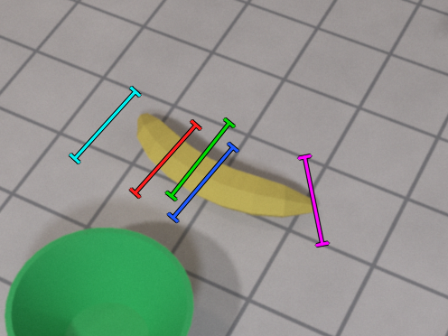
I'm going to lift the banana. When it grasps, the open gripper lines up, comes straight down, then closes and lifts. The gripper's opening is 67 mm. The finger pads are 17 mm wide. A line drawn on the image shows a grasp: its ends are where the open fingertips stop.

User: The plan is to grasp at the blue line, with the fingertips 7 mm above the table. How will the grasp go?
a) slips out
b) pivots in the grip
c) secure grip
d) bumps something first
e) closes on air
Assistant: c
